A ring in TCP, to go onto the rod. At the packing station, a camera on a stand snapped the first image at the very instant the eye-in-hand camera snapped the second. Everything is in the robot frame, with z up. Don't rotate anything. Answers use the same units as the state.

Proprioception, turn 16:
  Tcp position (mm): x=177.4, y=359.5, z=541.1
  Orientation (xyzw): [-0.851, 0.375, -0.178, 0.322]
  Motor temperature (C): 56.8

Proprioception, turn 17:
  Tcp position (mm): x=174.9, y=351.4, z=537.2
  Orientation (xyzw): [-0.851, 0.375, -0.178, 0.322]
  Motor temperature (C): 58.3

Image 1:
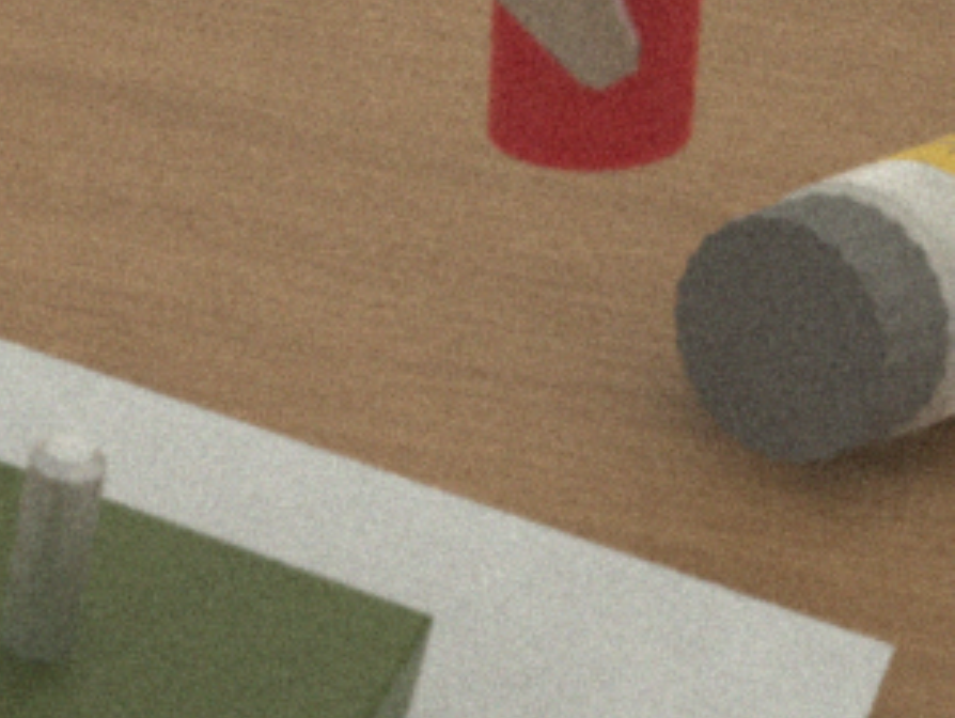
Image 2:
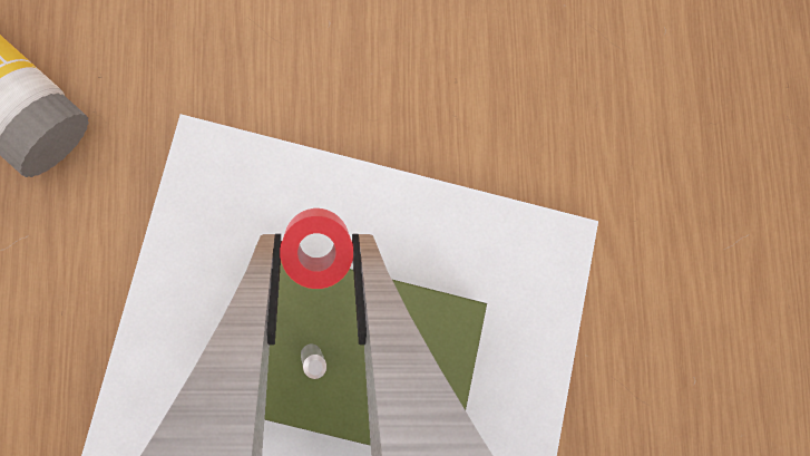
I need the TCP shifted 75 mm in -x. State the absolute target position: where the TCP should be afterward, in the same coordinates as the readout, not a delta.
x=99.9, y=351.4, z=537.2

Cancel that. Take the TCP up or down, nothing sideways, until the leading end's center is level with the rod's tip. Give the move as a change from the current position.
x=0.0, y=0.0, z=-42.9

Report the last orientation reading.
[-0.851, 0.375, -0.178, 0.322]
